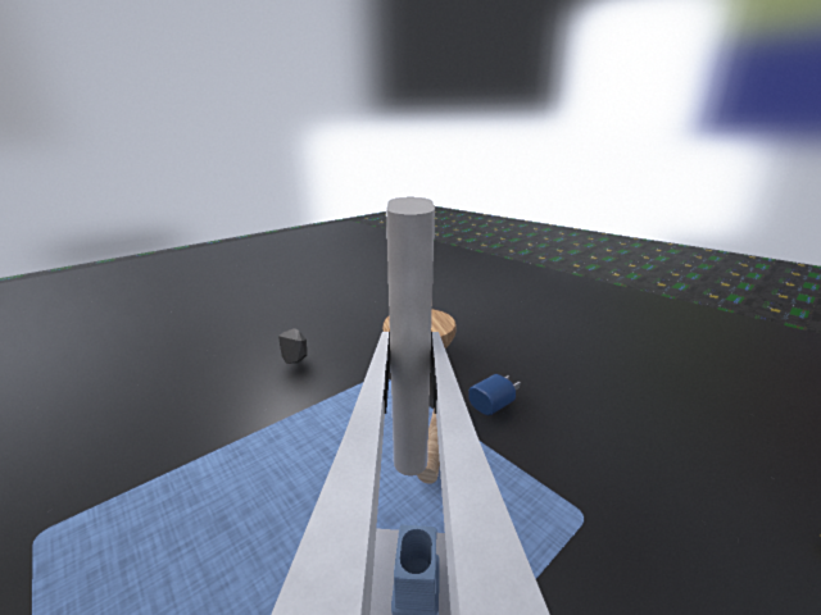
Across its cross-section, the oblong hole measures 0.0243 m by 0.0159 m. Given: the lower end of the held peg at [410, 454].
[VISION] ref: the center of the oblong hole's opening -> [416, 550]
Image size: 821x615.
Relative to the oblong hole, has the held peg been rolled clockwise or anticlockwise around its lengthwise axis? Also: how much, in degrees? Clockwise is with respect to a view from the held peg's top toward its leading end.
5 degrees anticlockwise
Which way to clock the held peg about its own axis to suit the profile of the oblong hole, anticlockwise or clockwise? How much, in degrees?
5 degrees clockwise
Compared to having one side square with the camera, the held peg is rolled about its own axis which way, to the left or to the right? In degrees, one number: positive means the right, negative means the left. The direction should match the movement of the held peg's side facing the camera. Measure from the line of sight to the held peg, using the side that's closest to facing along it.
0
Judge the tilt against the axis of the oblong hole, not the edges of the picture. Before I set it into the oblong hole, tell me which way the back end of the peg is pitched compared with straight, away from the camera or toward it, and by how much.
Toward the camera by 4°
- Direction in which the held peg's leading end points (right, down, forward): [0.00, 0.88, 0.47]
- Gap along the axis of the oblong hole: 65.0 mm
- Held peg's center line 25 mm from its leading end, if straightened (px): [409, 408]
